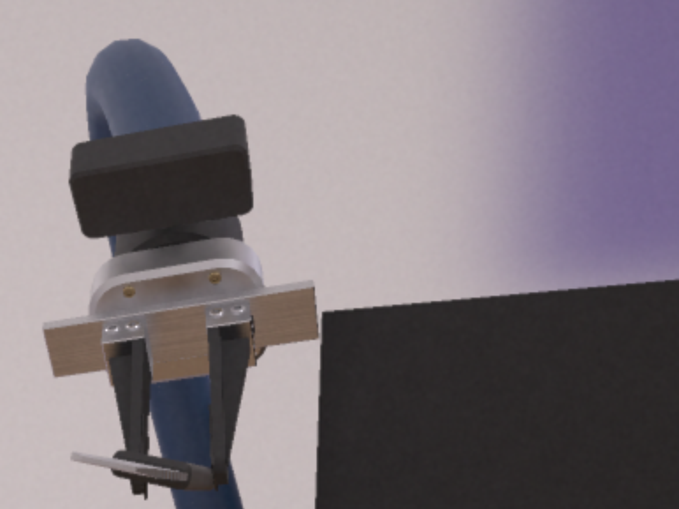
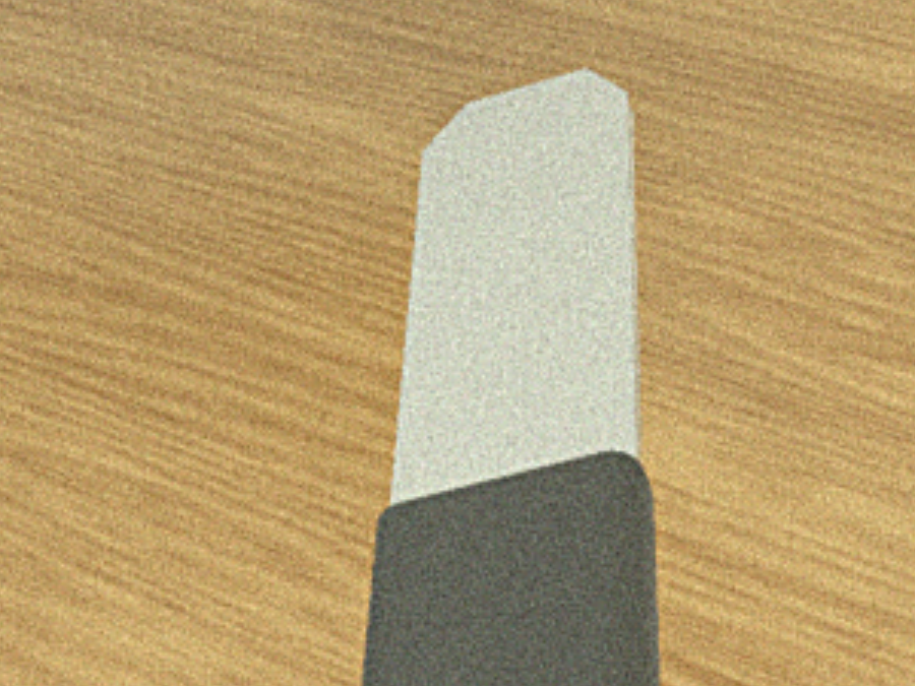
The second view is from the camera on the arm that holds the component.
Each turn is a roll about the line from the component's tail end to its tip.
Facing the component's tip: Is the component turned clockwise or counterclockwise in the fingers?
Clockwise

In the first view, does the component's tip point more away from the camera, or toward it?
Toward
